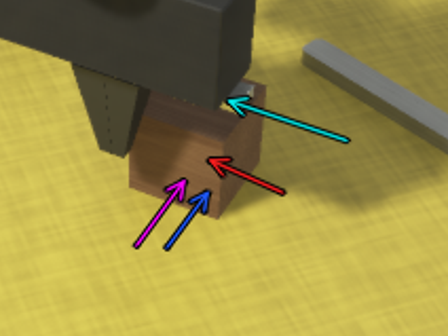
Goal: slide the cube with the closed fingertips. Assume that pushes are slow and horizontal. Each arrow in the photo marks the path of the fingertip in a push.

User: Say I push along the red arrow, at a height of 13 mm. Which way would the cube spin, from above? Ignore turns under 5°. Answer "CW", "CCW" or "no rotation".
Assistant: no rotation
